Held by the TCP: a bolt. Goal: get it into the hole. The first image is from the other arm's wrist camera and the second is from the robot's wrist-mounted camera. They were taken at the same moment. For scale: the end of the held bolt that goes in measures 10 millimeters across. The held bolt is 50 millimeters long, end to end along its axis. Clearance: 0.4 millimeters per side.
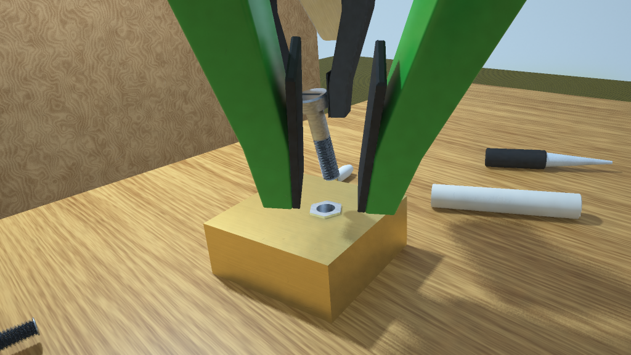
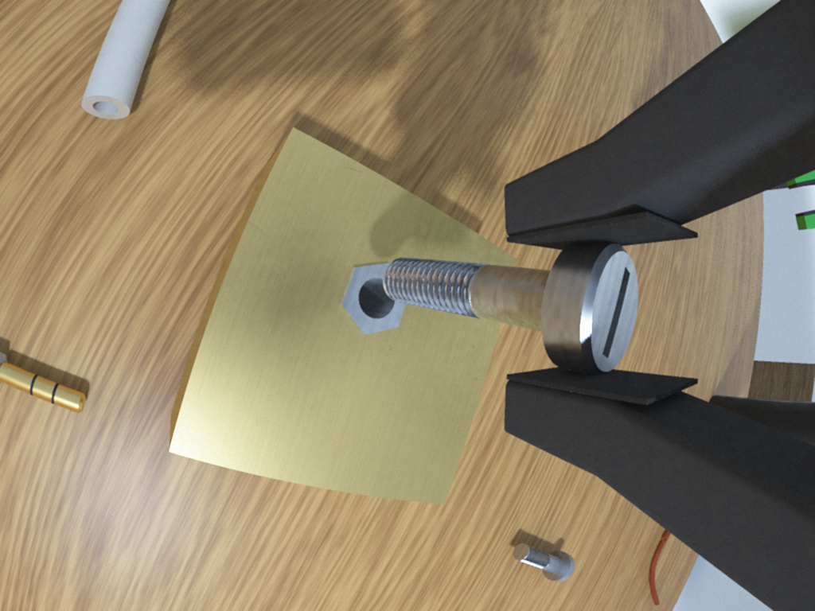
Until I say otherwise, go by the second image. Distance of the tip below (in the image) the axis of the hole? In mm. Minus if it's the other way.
-4.0
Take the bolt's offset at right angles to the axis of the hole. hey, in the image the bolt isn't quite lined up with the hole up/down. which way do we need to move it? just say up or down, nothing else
down
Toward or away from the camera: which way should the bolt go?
Away from the camera
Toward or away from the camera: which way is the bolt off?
Toward the camera
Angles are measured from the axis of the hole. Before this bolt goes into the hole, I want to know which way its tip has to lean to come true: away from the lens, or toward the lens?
Away from the lens
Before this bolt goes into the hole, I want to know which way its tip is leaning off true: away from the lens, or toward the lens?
Toward the lens
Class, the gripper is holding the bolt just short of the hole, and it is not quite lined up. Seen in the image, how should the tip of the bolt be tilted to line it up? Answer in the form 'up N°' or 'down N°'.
down 8.6°
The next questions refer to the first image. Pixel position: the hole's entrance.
(325,208)
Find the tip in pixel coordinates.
(331,176)
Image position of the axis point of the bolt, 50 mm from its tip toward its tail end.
(310,94)
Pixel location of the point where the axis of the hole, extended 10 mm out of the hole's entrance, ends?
(324,192)
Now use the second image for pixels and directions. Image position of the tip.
(399,279)
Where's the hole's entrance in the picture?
(377,298)
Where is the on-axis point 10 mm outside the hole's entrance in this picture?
(395,297)
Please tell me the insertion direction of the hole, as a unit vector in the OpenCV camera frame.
[-0.52, 0.00, 0.85]
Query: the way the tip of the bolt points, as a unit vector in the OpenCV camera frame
[-0.62, -0.14, 0.77]
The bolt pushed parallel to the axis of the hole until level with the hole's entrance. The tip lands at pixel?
(364,283)
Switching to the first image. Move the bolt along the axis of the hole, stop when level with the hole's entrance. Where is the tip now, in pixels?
(333,205)
